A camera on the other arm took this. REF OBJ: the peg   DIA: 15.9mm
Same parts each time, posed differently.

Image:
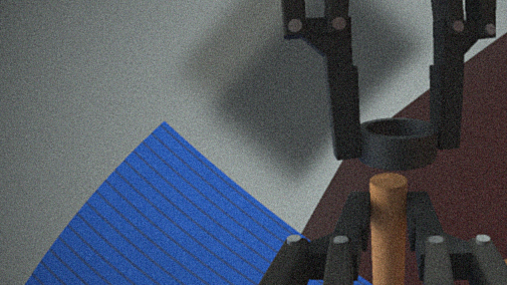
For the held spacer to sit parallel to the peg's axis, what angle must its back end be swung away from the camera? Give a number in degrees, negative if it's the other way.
0
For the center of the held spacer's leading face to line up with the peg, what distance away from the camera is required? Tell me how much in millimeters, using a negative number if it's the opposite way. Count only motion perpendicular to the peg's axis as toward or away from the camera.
2.2
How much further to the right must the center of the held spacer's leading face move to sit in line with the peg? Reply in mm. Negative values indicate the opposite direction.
-3.6
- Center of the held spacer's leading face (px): (397, 155)
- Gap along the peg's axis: 11.8 mm

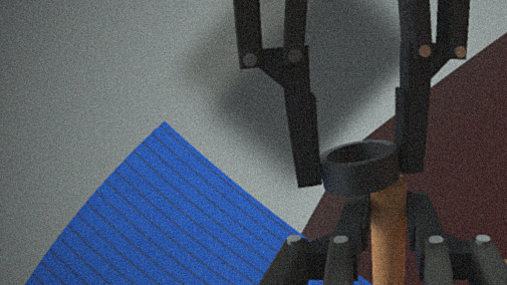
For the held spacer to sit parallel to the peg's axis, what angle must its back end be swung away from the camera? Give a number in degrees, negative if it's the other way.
-2
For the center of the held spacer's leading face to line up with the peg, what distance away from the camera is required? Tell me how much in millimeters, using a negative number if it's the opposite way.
3.9
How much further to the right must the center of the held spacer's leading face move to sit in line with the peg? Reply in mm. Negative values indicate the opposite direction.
11.2
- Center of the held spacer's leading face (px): (361, 179)
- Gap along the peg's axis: 2.3 mm

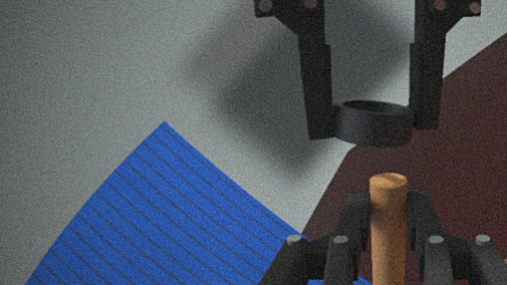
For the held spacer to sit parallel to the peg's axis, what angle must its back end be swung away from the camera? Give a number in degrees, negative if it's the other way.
-2
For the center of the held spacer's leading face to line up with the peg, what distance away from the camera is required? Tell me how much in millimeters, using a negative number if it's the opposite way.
1.6
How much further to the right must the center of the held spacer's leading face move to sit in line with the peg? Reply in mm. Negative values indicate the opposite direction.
7.0
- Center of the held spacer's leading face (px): (371, 135)
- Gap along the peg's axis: 20.2 mm

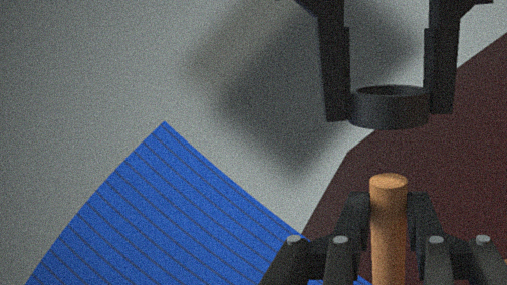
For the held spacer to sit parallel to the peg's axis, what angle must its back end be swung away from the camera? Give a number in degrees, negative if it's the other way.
0
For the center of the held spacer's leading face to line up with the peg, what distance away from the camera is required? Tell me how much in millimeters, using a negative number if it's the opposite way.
0.0
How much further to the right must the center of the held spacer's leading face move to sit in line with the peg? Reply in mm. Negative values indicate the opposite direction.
0.0
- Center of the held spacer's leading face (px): (388, 119)
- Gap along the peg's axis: 26.3 mm
